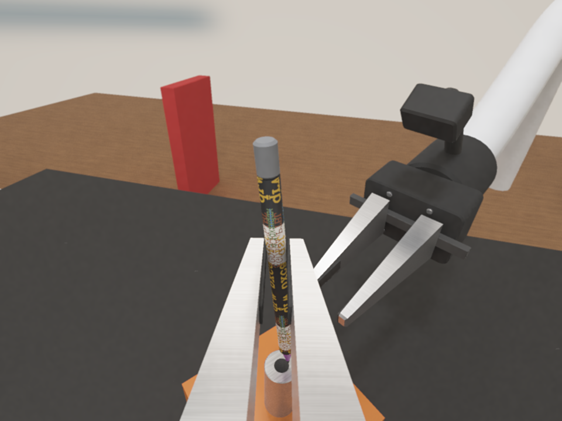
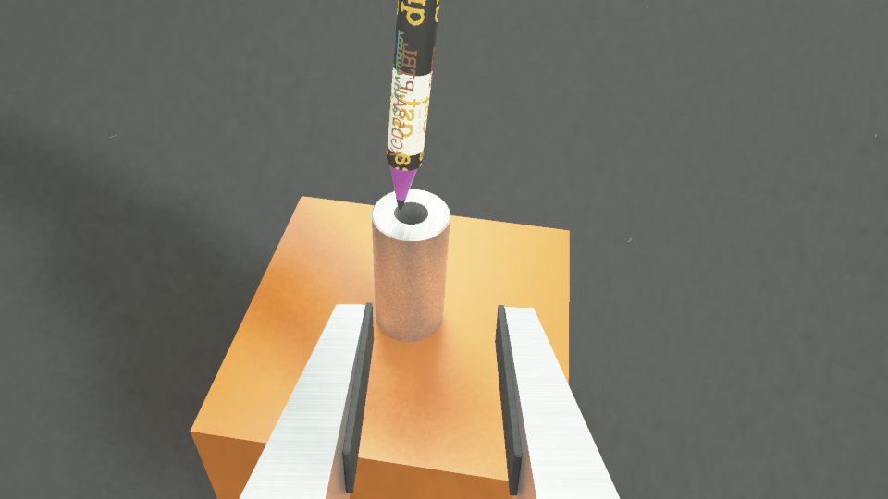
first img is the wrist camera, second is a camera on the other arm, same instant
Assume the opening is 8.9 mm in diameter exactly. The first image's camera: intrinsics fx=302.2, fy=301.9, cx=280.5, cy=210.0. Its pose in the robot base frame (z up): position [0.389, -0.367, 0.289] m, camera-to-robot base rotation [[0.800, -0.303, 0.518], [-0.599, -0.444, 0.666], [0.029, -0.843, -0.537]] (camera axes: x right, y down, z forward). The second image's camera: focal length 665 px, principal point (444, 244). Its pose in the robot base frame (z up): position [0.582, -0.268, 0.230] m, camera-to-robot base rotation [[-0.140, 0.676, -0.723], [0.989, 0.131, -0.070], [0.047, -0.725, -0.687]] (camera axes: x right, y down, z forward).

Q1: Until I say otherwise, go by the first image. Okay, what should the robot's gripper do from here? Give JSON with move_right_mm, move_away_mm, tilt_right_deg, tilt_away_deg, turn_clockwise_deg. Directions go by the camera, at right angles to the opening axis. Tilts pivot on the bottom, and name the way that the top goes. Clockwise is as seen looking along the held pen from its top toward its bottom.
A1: {"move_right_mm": -3.8, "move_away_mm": -0.1, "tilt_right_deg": 6, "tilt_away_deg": 1, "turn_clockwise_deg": 0}
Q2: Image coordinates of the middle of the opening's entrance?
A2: (281, 365)
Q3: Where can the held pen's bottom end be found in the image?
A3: (288, 362)
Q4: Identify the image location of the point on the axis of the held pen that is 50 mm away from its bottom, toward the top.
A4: (282, 304)
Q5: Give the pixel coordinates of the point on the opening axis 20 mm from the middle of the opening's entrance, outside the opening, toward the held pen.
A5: (282, 344)
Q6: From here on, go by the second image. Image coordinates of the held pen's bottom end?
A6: (399, 209)
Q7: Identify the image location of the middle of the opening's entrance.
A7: (411, 213)
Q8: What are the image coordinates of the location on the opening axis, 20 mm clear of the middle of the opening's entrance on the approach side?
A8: (412, 149)
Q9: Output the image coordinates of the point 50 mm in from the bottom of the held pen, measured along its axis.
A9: (417, 13)
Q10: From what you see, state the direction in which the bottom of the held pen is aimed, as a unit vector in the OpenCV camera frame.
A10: [-0.12, 0.77, 0.63]
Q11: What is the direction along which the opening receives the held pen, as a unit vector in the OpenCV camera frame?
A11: [-0.05, 0.72, 0.69]
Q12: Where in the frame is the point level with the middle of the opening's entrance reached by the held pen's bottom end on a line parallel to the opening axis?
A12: (399, 219)
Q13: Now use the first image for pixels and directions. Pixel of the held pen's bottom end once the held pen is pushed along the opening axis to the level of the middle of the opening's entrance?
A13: (288, 365)
